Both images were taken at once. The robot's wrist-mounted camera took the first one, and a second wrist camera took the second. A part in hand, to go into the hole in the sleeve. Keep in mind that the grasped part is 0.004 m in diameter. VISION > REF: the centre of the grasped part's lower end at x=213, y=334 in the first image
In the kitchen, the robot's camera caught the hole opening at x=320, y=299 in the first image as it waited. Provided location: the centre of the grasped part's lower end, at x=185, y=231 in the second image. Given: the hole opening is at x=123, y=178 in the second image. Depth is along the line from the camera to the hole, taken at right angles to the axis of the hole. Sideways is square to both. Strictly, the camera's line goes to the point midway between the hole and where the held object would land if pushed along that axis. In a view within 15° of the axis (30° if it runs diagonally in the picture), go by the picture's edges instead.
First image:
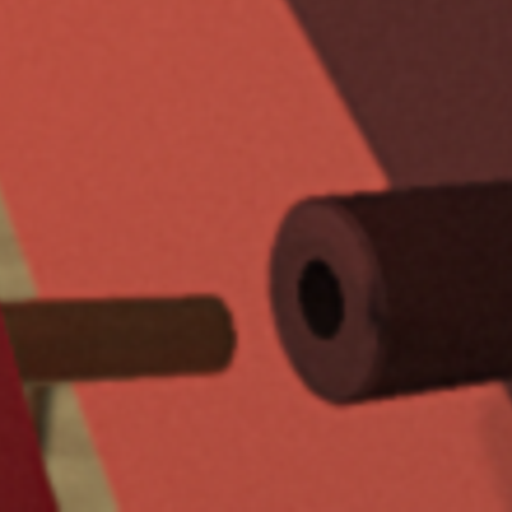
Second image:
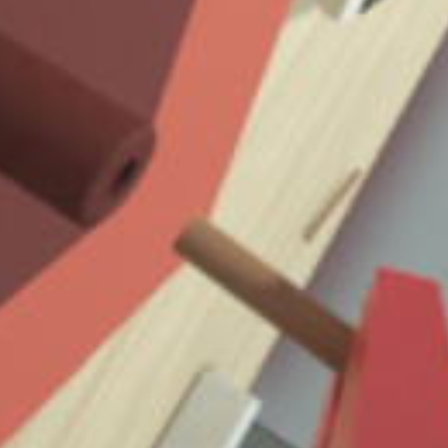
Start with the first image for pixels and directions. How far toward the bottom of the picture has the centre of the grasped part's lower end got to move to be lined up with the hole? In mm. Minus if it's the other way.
-1.1

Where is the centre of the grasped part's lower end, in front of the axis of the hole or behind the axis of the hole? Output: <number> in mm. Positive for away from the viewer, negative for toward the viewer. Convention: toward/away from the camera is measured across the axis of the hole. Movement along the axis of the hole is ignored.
-0.8

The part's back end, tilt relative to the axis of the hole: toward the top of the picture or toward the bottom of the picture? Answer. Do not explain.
up

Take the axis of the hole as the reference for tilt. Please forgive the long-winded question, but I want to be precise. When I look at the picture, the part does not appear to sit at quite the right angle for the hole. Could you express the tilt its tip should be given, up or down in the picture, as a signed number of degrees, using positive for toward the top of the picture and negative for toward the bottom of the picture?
+3°
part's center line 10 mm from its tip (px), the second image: x=270, y=295
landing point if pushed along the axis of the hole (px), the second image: x=113, y=186
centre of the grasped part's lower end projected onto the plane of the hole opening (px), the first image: x=332, y=319

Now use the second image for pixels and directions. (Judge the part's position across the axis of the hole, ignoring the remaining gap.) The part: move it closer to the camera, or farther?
Farther

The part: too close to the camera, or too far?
Too close
